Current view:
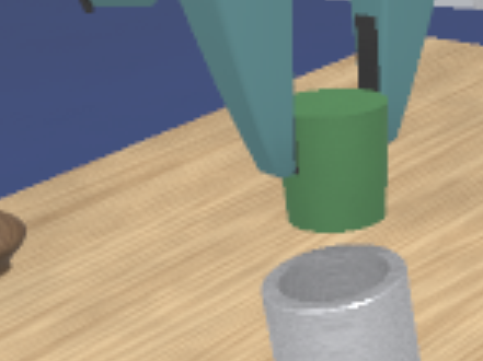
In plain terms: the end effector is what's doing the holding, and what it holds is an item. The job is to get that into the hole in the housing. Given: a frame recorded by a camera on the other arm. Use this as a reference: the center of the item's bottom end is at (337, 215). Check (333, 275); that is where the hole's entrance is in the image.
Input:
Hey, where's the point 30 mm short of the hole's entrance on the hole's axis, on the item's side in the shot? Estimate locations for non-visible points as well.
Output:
(312, 150)

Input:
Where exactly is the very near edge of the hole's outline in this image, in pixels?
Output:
(337, 300)

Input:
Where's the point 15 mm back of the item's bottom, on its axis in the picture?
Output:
(333, 153)

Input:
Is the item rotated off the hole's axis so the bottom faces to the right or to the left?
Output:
left

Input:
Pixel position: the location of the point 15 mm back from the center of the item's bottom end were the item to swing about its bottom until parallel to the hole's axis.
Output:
(327, 156)

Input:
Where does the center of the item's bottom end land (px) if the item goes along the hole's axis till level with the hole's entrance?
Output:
(341, 242)

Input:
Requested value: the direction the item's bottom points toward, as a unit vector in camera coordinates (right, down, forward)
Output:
[0.02, 0.96, 0.27]

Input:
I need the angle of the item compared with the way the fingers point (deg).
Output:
0

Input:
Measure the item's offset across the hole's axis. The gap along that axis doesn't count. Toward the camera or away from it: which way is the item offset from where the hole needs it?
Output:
Away

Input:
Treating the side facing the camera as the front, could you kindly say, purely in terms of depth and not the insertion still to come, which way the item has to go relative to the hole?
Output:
Toward the front

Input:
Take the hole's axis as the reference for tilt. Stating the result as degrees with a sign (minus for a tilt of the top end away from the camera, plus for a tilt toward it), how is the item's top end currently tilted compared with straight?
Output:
-4°

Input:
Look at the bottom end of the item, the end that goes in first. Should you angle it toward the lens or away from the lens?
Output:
away

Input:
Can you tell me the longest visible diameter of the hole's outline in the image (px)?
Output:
113

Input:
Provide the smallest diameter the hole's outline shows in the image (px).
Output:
49

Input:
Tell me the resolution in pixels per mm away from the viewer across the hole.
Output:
2.0
